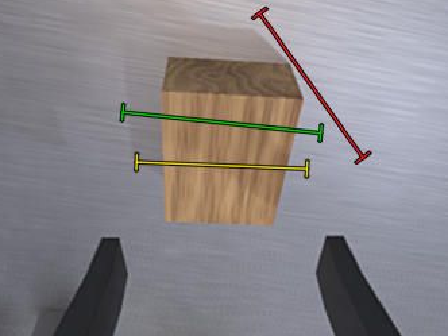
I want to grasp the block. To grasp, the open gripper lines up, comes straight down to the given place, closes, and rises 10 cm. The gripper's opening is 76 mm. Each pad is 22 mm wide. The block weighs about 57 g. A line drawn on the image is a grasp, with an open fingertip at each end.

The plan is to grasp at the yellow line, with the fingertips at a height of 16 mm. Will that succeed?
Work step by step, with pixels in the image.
Open fingertips: [136, 162] and [307, 168]
Way in: clear.
The fingers overlap it by 14 mm from their tips.
Width at the pads: 49 mm
Once gripped, the pads press on it head-on.
Weight: about 57 g
Center of mass: [223, 146], 9 mm horizontally from the middle of where it's gripped
The pads can hold that.
Answer: Yes.
